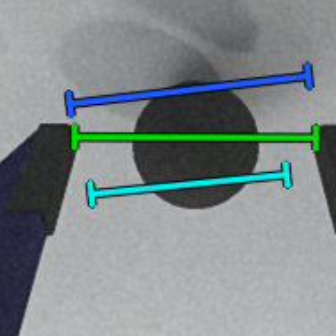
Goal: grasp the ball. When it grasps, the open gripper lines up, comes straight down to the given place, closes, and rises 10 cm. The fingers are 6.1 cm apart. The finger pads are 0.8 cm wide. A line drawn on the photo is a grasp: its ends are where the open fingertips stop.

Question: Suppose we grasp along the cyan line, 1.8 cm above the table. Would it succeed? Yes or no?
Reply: No
